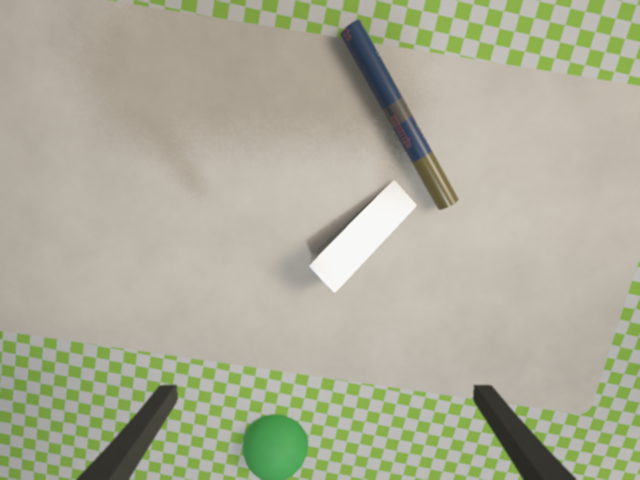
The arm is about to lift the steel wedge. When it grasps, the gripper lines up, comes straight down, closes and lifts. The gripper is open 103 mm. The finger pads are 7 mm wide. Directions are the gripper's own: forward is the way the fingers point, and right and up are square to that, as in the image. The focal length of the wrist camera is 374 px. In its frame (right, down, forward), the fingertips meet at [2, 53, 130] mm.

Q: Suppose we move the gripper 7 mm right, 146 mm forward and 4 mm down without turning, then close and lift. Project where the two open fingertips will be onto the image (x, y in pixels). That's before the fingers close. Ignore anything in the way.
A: [263, 280] and [404, 280]

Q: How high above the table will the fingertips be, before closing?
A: 19 mm

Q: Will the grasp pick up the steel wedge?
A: No

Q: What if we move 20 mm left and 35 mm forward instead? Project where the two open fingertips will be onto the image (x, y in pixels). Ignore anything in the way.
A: [163, 345] and [397, 345]

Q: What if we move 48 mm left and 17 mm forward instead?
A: [74, 366] and [334, 365]

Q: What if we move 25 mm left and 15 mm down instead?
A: [110, 429] and [398, 429]

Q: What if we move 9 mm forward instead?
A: [186, 377] and [463, 377]

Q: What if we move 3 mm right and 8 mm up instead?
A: [185, 371] and [484, 371]

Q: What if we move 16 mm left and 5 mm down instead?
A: [134, 404] and [427, 404]

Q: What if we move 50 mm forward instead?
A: [217, 330] and [432, 330]
